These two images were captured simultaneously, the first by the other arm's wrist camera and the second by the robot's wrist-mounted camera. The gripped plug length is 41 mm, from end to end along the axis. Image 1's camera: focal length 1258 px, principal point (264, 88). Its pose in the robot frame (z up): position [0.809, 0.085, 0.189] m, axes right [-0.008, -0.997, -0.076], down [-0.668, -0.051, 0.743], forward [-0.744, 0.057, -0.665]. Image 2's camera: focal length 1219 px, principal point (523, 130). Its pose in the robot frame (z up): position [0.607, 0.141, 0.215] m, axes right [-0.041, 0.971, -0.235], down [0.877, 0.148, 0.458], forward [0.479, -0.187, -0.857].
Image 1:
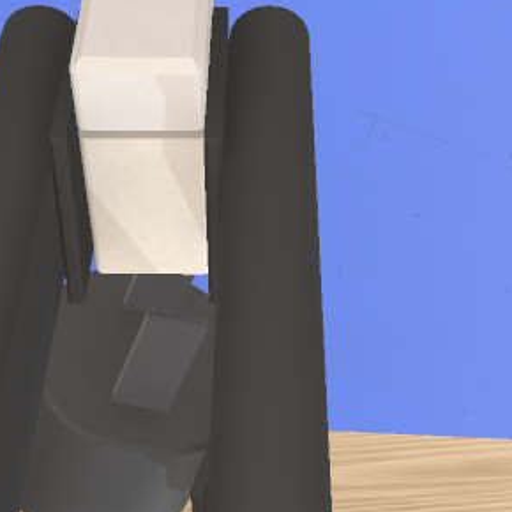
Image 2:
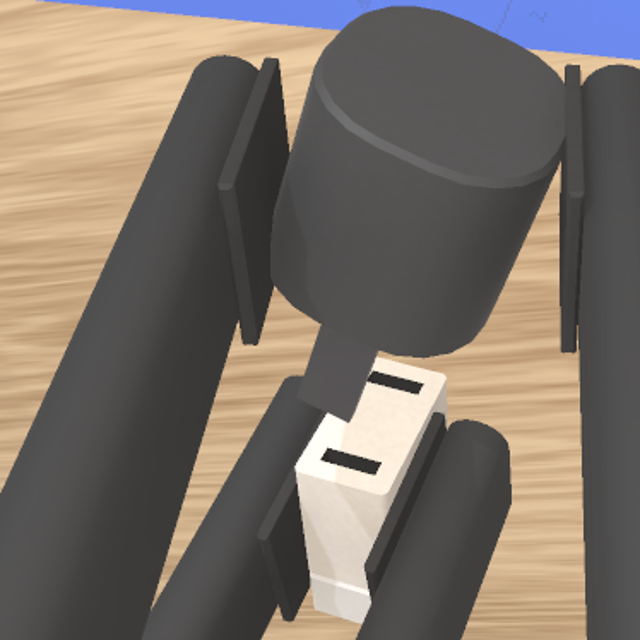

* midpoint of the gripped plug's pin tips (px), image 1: (183, 267)
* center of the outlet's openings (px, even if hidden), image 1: (160, 200)
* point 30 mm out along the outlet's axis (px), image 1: (174, 374)
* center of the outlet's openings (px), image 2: (373, 420)
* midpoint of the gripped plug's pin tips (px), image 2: (348, 368)
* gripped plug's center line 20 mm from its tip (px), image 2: (394, 244)
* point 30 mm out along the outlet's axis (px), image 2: (357, 219)
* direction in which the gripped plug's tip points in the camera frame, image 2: [-0.32, 0.75, 0.58]
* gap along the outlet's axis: 9.1 mm
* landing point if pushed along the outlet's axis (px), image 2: (353, 424)
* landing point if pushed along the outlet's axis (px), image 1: (179, 210)
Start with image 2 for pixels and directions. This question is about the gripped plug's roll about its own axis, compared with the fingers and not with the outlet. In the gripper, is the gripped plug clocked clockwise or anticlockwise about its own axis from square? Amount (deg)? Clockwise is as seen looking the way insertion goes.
17° clockwise
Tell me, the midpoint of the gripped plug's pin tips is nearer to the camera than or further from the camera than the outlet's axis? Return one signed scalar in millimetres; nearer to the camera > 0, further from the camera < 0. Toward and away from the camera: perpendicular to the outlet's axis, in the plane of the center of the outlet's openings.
0.2
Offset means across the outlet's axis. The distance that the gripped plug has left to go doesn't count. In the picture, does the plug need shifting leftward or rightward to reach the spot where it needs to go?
It needs shifting rightward.
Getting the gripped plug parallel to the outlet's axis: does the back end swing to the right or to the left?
left
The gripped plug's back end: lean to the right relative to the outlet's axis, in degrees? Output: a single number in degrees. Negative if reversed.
17
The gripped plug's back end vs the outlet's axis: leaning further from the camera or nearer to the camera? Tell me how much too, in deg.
6° nearer
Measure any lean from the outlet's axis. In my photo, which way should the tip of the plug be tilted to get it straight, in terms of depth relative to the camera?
Toward the camera
